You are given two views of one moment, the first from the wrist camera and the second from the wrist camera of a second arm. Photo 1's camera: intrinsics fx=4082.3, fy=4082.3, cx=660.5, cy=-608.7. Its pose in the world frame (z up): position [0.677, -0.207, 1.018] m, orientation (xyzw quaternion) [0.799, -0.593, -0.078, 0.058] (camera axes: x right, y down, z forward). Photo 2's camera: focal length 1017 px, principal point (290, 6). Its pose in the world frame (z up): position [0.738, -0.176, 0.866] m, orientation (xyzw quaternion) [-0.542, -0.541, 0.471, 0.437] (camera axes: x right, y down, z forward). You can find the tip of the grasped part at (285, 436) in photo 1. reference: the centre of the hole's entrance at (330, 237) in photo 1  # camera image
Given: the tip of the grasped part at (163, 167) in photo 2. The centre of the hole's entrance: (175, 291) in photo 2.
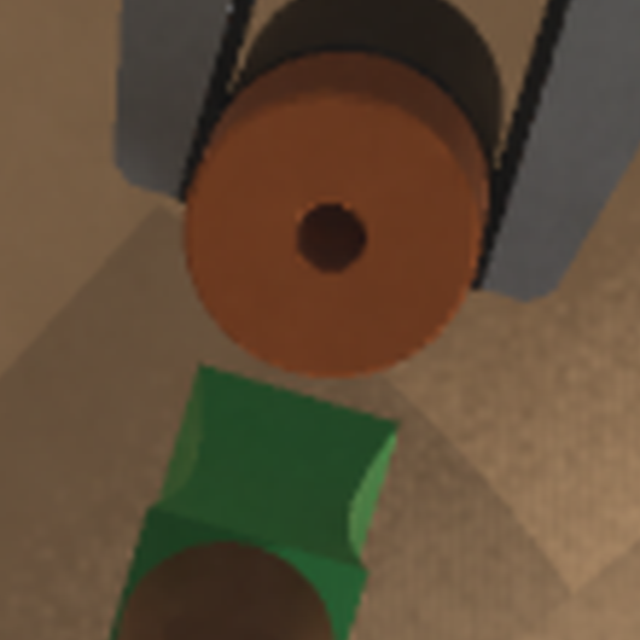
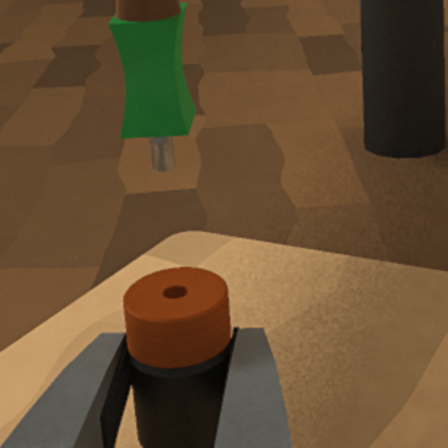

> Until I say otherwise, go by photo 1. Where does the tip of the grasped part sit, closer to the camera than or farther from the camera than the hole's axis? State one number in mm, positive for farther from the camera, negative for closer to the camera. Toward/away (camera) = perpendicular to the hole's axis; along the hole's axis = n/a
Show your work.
Photo 1: tip at (285, 436), hole at (330, 237)
Photo 2: tip at (163, 167), hole at (175, 291)
Let g be the gap along the axis, d the offset away from photo 1's camera, and s the offset to the right in photo 1
s ≈ 0.8 mm
In photo 1 it looks 10.9 mm out along the axis: 0.33 g + 0.94 d = 10.9
In photo 2 it looks 20.3 mm out along the axis: 0.87 g + 0.48 d + 0.09 s = 20.3
Solving: g = 20.9 mm, d = 4.3 mm
Final answer: 4.3
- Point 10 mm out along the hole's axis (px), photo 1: (313, 295)
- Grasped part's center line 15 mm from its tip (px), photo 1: (254, 547)
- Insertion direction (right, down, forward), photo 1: [0.02, -0.12, 0.99]
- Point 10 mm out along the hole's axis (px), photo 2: (170, 237)
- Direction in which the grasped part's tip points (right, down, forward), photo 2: [0.06, 0.97, 0.25]
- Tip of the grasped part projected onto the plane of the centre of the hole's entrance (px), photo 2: (174, 279)
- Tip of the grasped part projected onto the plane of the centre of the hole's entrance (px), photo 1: (324, 305)
